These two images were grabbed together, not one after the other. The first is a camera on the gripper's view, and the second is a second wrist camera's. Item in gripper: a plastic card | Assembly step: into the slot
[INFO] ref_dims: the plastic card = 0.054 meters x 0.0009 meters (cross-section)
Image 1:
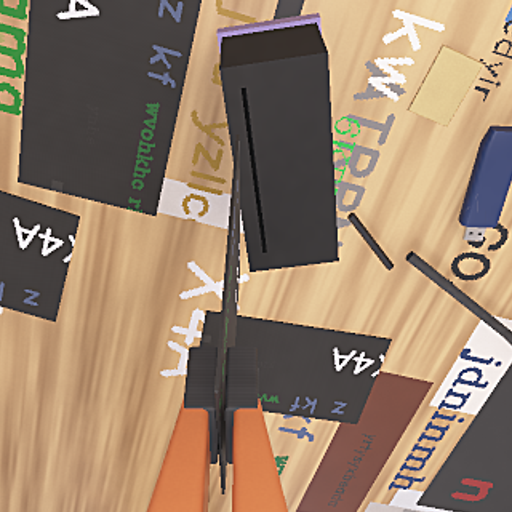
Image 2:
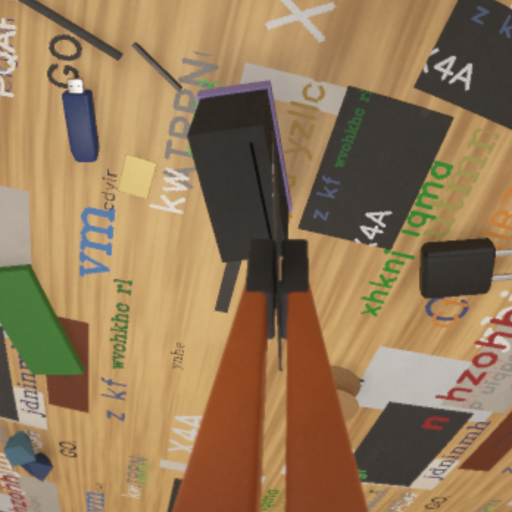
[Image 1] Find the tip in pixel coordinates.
(238, 207)
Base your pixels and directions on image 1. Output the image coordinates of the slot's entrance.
(255, 176)
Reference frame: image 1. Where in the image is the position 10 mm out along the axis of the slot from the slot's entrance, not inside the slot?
(255, 190)
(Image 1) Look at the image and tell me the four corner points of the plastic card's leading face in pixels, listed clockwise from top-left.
(236, 138), (239, 138), (240, 263), (237, 263)
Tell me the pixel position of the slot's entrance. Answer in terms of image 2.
(262, 197)
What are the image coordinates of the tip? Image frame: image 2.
(273, 195)
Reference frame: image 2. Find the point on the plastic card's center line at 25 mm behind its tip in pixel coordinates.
(274, 215)
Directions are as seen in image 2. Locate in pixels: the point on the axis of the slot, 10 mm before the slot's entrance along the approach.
(261, 211)
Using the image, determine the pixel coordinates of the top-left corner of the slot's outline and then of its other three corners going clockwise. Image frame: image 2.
(249, 144), (253, 144), (273, 245), (270, 245)
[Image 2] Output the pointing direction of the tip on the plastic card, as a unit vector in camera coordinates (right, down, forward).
[-0.05, -0.41, 0.91]
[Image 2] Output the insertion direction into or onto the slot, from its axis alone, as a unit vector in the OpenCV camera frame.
[0.01, -0.66, 0.75]
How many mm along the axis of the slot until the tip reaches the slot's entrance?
8.1 mm
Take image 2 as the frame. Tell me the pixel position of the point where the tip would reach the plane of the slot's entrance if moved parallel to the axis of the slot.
(274, 185)
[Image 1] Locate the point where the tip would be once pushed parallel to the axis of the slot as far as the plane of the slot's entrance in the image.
(238, 196)
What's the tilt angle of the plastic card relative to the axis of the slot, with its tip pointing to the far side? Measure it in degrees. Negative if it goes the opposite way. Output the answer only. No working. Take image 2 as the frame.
17
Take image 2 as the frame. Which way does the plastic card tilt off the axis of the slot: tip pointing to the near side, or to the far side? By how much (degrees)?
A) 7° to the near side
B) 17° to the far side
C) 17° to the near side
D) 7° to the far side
B
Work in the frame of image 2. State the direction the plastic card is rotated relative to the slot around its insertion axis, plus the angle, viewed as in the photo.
clockwise, 8°
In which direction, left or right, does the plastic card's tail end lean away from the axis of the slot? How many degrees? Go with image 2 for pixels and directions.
2° right
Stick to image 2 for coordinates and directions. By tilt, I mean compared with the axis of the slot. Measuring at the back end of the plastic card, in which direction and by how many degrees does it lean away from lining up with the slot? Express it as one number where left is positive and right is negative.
-2°
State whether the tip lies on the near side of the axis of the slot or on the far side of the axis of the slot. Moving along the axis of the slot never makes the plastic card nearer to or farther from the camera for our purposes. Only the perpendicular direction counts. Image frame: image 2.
Near side
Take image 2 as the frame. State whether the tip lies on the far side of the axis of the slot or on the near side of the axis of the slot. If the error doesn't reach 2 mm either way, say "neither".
Near side
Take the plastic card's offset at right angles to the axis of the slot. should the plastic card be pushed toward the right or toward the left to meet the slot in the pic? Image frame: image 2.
toward the left
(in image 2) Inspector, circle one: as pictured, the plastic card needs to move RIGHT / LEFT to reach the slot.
Left
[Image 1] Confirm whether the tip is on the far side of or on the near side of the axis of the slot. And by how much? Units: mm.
6.3 mm to the far side
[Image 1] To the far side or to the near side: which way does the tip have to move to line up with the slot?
Near side
